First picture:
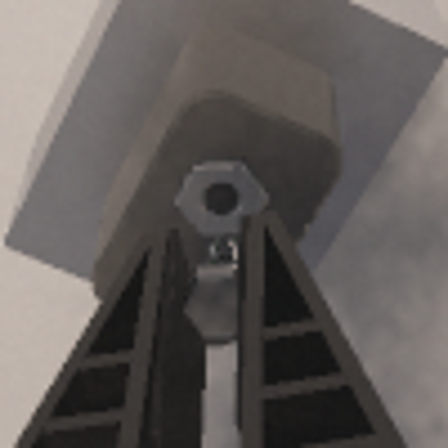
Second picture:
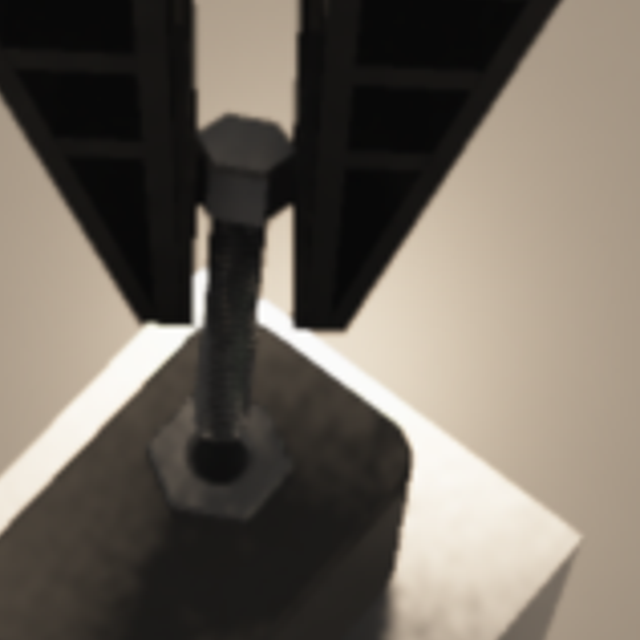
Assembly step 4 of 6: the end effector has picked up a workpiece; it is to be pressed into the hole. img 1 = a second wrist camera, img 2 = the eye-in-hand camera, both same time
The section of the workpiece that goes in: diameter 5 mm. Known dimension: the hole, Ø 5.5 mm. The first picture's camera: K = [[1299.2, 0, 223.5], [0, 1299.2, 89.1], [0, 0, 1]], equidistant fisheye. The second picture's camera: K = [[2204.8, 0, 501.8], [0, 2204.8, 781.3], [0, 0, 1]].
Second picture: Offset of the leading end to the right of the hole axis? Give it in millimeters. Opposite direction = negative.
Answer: +0.1
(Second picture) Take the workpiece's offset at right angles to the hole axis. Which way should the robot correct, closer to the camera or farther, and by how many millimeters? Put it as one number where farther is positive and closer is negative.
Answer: +2.2 mm
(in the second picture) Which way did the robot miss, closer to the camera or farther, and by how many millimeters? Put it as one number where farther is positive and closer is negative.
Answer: -2.2 mm
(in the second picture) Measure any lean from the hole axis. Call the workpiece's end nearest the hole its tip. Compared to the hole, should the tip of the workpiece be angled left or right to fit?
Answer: Right.
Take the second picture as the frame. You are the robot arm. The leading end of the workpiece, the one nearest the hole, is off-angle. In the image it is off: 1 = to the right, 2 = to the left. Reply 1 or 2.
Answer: 2
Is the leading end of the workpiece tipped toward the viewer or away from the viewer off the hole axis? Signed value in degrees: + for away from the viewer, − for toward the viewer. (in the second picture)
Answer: -20
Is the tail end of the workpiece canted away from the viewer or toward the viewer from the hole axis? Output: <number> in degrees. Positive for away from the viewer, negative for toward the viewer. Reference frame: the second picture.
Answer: +20
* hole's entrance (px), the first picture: [221, 201]
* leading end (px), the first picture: [224, 253]
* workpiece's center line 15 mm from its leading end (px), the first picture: [220, 278]
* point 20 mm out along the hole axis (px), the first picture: [218, 277]
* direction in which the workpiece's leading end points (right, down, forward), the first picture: [0.03, -0.09, 1.00]
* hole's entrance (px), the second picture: [220, 454]
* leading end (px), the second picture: [220, 422]
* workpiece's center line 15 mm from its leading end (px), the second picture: [232, 289]
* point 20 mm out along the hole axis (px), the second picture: [218, 348]
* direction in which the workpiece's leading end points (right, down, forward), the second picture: [-0.17, 0.62, 0.77]
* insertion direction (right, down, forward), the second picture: [-0.12, 0.31, 0.94]
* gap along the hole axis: 10.8 mm
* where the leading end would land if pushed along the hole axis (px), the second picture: [221, 476]
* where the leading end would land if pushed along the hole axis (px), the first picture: [225, 214]
